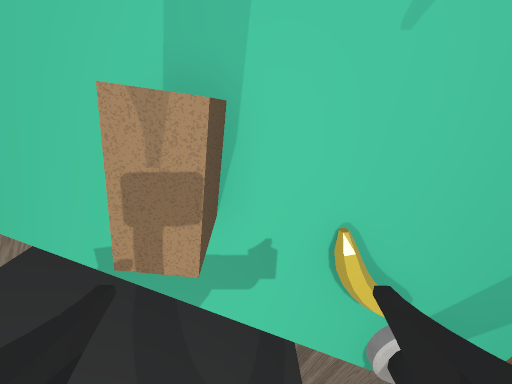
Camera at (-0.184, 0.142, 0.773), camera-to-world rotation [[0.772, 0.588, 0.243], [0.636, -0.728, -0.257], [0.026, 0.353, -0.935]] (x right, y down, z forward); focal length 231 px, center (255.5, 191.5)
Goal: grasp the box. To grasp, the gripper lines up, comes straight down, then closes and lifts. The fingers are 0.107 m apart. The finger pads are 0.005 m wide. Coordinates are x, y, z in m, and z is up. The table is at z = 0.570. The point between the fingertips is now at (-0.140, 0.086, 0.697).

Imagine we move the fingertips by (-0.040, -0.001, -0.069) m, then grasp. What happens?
It's held firmly, and lifts cleanly.
